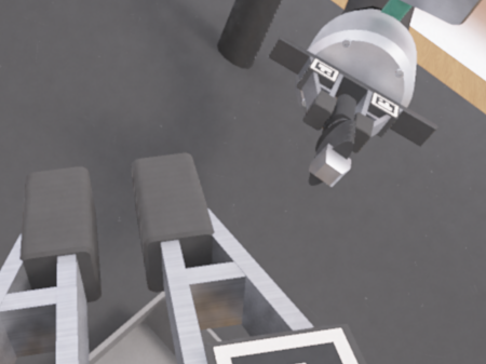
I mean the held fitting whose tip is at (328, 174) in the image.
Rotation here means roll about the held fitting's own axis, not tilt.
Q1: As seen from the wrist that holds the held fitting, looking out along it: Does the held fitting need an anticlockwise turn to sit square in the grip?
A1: no
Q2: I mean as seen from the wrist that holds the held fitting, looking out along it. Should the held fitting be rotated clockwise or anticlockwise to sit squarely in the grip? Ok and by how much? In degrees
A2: clockwise, 6 deg
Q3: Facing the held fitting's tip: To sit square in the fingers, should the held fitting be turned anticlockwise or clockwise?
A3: anticlockwise
